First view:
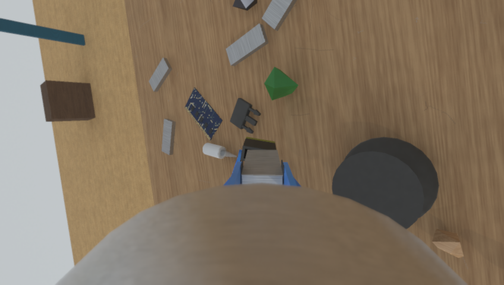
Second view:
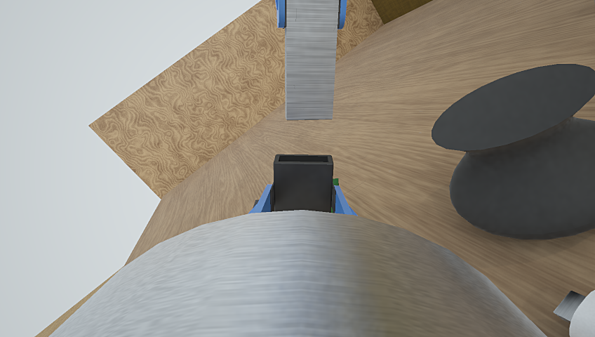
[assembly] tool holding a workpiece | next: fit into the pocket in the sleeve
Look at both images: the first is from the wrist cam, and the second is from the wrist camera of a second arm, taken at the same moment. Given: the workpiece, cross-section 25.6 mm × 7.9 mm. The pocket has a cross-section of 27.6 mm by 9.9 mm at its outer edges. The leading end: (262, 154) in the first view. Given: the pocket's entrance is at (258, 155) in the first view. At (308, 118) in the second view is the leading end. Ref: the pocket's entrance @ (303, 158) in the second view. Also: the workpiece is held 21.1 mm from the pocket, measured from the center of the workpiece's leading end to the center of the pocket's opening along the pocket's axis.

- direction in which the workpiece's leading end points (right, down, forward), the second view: [-0.01, 0.93, 0.36]

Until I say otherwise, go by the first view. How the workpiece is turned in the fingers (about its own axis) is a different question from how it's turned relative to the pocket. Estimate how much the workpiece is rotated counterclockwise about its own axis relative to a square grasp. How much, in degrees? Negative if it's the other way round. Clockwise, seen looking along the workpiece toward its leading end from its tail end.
0
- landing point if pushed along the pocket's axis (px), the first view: (262, 148)

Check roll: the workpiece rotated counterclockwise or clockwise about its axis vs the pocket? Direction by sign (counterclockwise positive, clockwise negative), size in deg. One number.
9
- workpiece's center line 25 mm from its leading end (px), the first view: (262, 162)
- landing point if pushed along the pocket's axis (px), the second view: (307, 154)

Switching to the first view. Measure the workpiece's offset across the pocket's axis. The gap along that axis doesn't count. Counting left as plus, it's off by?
-4 mm

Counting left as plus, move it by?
4 mm
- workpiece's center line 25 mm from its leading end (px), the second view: (309, 72)

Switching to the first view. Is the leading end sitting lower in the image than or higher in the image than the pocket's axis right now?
higher

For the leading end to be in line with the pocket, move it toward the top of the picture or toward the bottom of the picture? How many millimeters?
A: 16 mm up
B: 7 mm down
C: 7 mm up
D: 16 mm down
B
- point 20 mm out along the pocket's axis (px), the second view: (304, 123)
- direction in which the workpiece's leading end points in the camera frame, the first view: [0.04, -0.21, 0.98]

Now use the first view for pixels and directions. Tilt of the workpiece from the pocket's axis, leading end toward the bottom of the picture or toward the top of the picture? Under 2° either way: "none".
none

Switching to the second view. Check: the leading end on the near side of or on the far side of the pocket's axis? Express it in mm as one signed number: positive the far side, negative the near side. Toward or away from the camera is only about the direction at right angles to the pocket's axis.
8

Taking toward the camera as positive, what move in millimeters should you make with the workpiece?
8 mm
